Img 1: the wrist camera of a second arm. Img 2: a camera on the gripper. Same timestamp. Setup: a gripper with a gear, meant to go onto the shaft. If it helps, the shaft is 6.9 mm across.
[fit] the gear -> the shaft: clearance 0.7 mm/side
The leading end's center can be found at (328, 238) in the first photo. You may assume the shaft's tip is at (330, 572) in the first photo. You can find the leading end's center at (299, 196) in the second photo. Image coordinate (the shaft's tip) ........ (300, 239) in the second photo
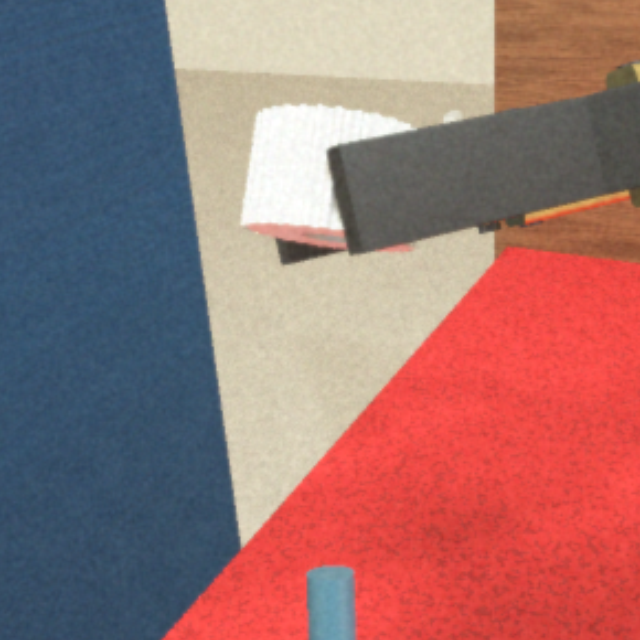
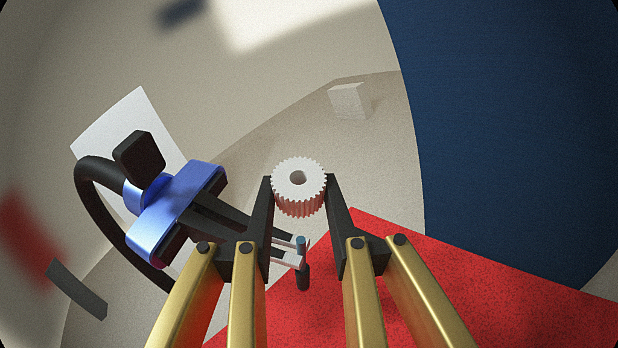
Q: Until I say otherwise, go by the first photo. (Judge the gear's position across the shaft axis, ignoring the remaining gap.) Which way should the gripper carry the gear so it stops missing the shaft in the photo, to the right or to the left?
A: It should carry it to the left.
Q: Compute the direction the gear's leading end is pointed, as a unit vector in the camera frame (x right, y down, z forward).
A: [-0.13, 0.99, -0.09]
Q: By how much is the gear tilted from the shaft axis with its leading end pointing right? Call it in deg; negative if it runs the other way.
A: -10
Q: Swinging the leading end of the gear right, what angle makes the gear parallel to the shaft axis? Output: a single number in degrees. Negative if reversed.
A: 10
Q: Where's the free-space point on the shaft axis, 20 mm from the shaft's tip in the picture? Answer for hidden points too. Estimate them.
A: (325, 431)
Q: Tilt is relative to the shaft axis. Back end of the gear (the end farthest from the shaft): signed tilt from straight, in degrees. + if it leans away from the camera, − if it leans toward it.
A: 3°
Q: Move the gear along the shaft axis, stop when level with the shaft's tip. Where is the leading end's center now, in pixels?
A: (339, 570)
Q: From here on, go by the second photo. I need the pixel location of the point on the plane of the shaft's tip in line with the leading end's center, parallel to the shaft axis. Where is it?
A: (301, 241)
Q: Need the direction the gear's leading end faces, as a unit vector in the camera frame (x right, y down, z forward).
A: [-0.01, 0.59, 0.81]
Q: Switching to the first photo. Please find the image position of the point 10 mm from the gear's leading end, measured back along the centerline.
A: (337, 170)
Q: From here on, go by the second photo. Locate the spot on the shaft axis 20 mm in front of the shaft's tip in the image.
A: (300, 223)
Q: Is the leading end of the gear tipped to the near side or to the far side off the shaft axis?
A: far side
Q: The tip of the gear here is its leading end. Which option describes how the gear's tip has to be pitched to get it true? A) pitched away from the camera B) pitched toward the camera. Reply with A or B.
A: B
